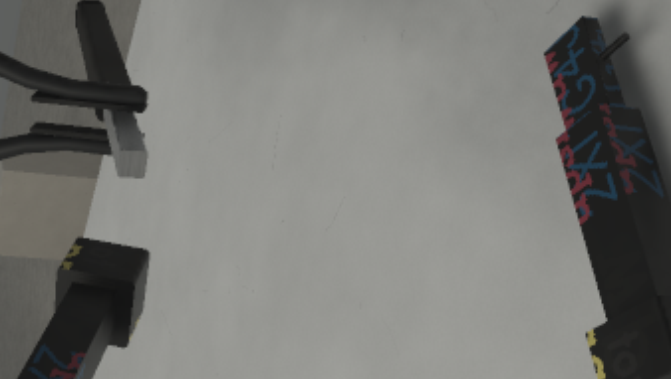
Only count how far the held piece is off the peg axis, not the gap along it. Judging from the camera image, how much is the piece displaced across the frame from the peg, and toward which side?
9.7 mm toward the left

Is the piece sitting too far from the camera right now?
Yes

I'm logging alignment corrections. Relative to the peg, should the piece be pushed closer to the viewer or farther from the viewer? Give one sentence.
It should be pushed closer to the viewer.

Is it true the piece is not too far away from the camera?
No

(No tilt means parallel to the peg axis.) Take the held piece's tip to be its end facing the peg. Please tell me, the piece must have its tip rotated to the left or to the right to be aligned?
To the left.
